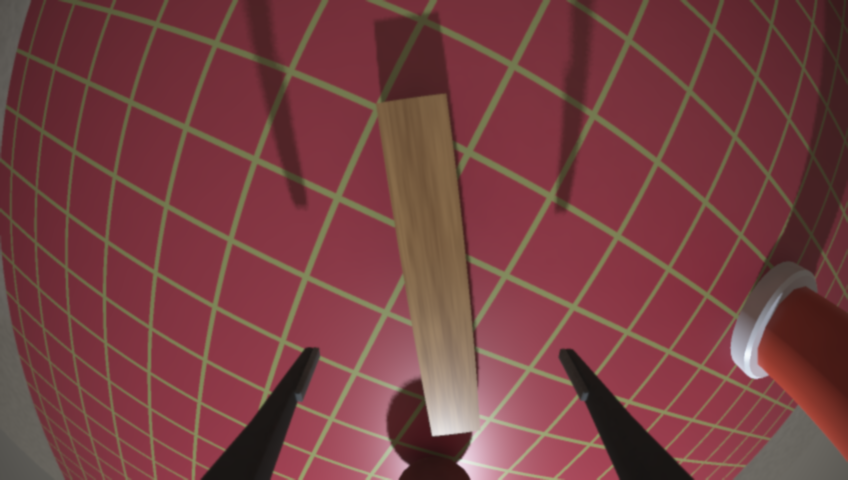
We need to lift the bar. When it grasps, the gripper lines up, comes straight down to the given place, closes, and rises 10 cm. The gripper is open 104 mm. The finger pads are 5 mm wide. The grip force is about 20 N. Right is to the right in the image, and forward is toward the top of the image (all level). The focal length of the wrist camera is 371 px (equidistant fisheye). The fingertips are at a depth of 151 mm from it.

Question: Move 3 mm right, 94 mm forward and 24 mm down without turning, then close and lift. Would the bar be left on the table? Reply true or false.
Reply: false
